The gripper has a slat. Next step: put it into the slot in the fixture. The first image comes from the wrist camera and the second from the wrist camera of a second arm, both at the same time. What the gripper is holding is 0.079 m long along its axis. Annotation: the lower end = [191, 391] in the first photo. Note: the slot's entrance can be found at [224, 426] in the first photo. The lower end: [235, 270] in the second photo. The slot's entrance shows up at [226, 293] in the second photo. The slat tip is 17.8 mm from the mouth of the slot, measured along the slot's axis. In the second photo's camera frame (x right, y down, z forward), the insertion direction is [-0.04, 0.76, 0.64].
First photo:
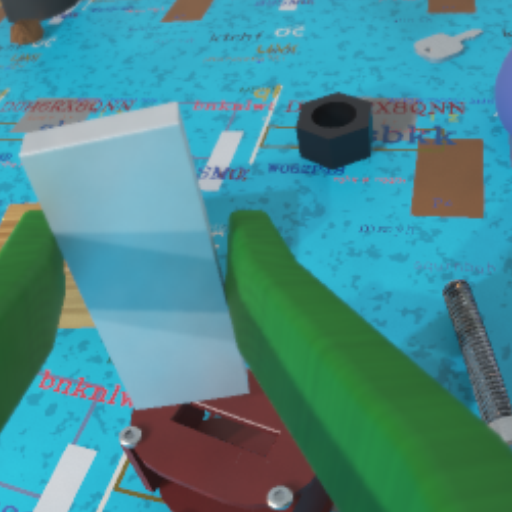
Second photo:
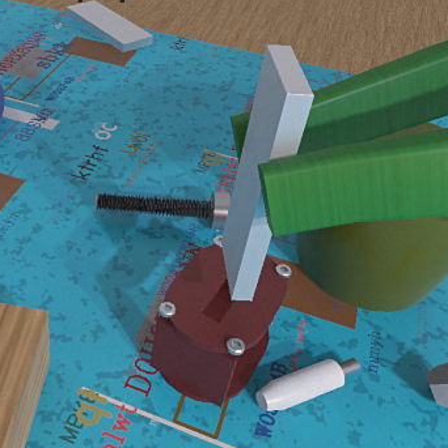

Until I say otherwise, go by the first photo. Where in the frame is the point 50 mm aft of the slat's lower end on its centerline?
[140, 248]
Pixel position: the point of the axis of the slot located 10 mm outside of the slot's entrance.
[217, 406]
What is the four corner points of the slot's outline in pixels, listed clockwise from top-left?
[185, 398], [279, 432], [265, 455], [171, 419]
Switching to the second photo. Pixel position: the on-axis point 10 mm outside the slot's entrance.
[231, 275]
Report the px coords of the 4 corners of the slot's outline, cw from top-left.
[233, 266], [251, 275], [218, 322], [200, 312]
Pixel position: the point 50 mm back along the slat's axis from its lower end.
[266, 155]
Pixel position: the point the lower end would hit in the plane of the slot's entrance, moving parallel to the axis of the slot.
[226, 303]
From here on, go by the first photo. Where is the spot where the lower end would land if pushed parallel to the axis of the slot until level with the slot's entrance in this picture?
[205, 427]
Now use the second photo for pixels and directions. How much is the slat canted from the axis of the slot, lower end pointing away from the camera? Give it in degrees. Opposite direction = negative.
0
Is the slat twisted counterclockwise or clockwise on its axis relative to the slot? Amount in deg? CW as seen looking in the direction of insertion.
Counterclockwise, 33 degrees
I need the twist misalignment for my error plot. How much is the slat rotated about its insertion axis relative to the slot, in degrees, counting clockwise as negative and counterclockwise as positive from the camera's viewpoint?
33°
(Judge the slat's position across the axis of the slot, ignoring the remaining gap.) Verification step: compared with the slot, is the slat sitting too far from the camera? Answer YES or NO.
NO
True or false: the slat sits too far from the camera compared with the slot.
False
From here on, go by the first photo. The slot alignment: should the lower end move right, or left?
Right
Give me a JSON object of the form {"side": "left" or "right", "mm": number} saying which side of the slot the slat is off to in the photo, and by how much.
{"side": "left", "mm": 4.8}
